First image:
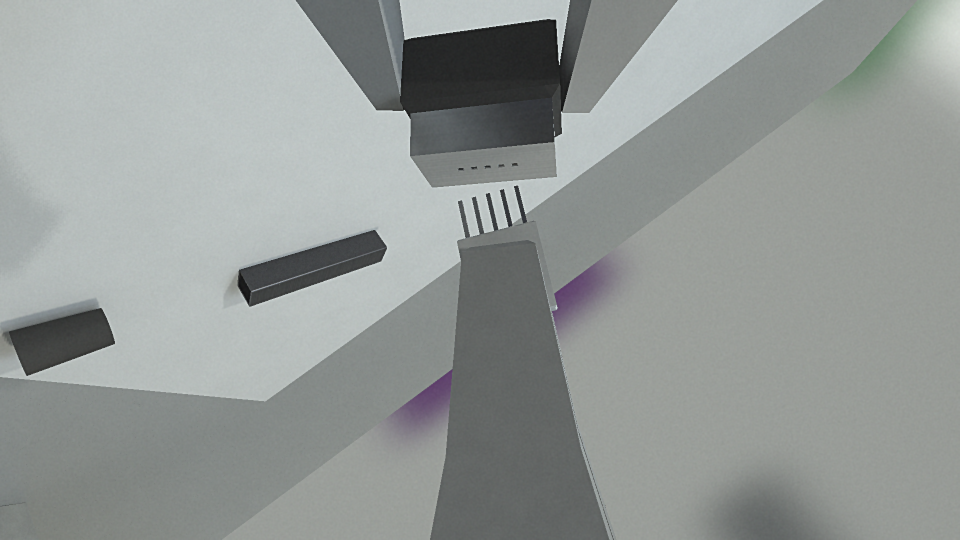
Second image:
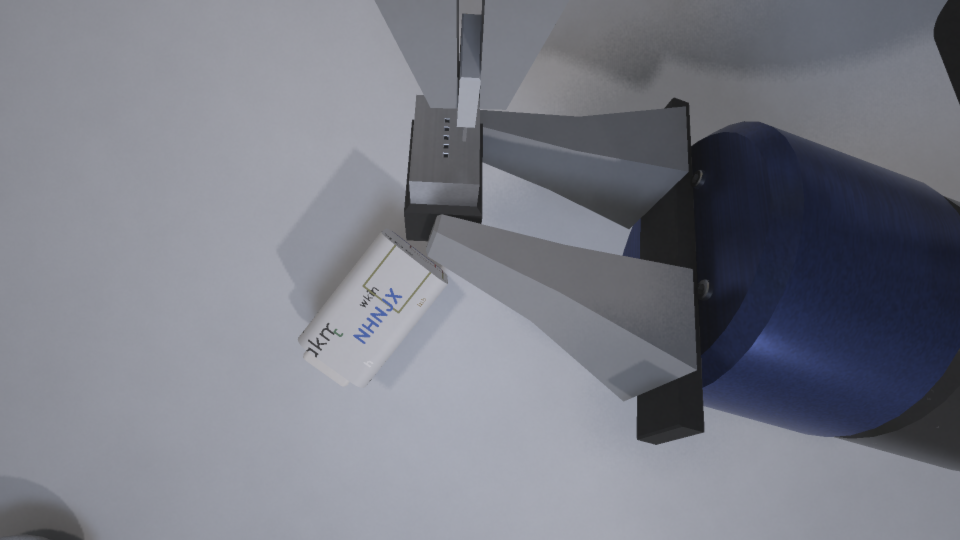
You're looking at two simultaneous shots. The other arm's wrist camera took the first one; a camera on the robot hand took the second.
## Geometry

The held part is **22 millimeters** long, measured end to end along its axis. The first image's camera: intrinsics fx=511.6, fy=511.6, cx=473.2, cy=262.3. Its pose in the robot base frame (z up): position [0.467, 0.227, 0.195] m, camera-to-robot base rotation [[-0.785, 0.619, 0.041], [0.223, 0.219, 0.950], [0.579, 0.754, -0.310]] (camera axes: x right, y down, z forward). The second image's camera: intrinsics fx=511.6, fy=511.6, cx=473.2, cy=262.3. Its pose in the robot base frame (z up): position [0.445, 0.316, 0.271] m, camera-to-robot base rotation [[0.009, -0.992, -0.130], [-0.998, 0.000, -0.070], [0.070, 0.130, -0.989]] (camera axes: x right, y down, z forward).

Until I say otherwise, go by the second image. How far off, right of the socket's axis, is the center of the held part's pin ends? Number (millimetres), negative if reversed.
3.8
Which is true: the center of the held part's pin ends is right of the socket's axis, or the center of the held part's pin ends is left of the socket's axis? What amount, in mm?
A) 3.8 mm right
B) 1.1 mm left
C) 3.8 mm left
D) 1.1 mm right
A
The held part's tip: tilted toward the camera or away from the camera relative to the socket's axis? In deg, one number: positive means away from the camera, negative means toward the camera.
11
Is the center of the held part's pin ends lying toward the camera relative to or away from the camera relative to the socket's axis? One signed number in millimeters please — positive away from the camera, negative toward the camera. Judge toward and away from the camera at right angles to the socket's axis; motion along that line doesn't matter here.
-0.5
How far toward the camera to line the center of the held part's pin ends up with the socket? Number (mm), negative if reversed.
-0.5
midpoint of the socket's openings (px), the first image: [487, 167]
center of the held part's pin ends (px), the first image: [488, 194]
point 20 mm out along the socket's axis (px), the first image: [489, 272]
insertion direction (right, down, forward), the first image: [-0.02, -0.97, 0.23]
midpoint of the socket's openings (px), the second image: [446, 137]
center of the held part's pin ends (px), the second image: [464, 118]
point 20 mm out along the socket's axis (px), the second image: [448, 65]
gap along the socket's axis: 6.8 mm
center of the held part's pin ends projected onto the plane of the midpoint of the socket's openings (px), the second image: [463, 140]
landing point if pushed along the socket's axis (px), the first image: [487, 158]
